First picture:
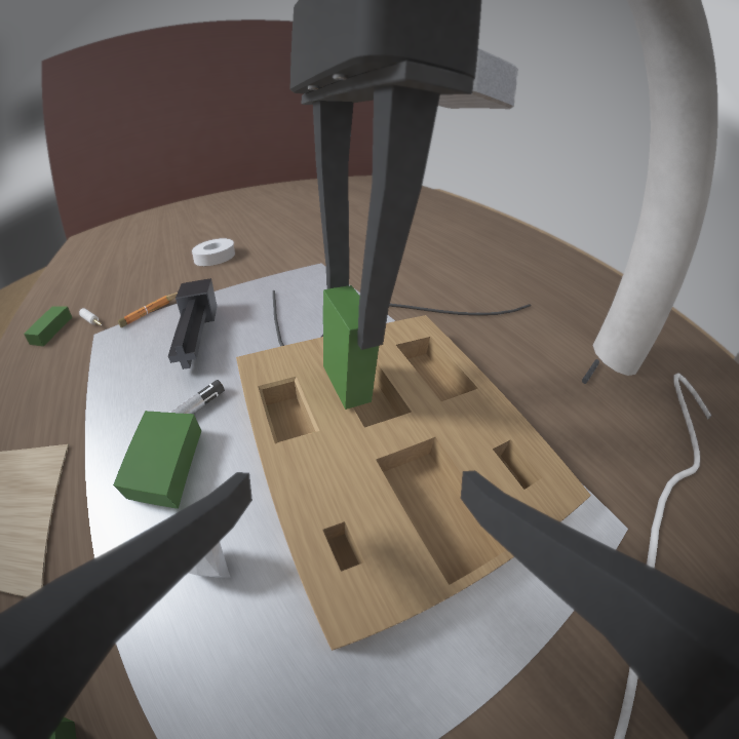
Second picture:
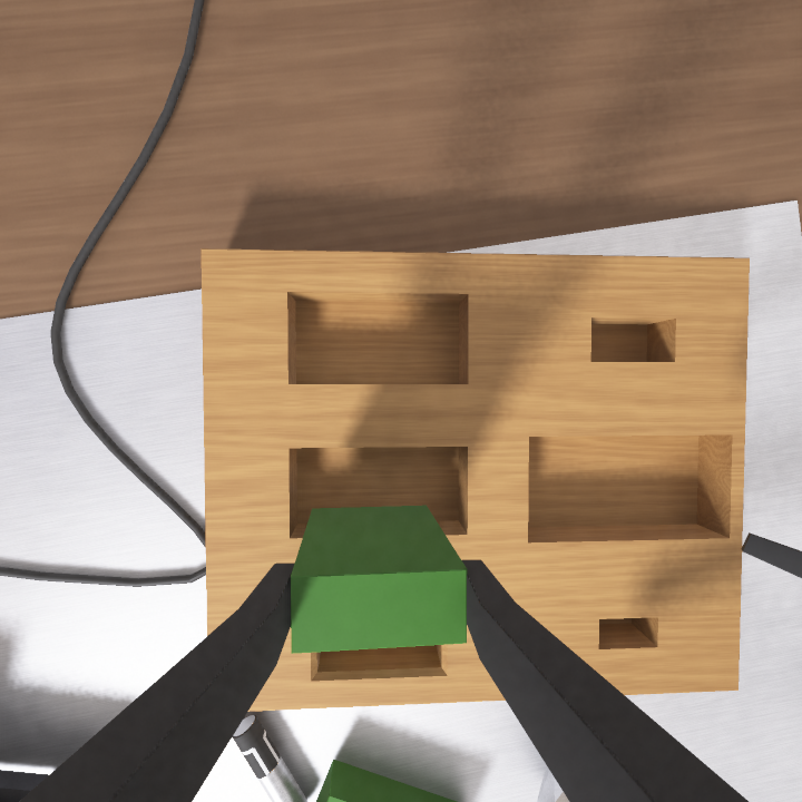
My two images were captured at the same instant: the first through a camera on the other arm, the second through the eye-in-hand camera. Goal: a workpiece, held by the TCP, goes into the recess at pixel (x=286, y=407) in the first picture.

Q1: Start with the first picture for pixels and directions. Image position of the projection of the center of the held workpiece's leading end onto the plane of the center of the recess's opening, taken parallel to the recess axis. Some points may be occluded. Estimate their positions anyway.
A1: (346, 386)

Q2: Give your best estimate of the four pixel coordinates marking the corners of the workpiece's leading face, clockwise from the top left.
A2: (323, 366), (347, 360), (371, 402), (345, 410)

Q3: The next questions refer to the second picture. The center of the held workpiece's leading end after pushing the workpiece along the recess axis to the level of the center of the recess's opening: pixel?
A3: (370, 528)

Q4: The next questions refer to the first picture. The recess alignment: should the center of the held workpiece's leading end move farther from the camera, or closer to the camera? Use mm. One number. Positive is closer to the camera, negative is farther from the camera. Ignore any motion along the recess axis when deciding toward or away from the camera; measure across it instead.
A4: +14.1

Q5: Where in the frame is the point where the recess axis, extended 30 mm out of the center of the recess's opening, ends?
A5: (280, 370)

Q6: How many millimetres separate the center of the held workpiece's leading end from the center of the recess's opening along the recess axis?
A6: 2.7 mm

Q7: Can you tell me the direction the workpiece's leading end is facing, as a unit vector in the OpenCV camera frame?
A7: [-0.09, 0.72, 0.69]

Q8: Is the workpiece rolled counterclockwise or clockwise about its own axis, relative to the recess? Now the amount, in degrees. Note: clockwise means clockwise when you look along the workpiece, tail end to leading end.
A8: 0°

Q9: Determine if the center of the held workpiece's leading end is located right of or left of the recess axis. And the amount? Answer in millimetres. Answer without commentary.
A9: 38.8 mm right

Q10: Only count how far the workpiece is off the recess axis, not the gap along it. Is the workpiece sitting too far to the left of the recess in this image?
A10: No

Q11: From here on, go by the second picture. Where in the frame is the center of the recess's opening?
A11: (379, 642)

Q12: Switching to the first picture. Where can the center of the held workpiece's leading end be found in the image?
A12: (346, 383)

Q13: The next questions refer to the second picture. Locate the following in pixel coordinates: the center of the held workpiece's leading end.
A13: (370, 531)

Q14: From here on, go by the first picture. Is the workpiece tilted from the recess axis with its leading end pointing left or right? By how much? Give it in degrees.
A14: 1° left

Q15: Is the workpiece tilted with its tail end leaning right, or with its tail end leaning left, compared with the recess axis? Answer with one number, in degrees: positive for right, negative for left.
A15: +1

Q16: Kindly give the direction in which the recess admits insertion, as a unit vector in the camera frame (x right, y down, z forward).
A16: [-0.06, 0.75, 0.66]

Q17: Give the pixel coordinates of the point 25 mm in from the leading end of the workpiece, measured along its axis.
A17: (347, 354)

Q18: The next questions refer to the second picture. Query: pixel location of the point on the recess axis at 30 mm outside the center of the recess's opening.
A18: (381, 696)

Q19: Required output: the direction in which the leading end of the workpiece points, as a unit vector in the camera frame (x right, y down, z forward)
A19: [-0.10, -0.03, 0.99]

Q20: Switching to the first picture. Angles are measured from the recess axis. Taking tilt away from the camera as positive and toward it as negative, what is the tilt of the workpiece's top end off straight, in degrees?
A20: -2°

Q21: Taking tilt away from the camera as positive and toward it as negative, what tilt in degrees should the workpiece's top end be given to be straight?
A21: +2°

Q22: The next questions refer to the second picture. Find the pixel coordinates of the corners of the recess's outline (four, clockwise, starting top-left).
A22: (316, 612), (442, 608), (442, 670), (316, 675)
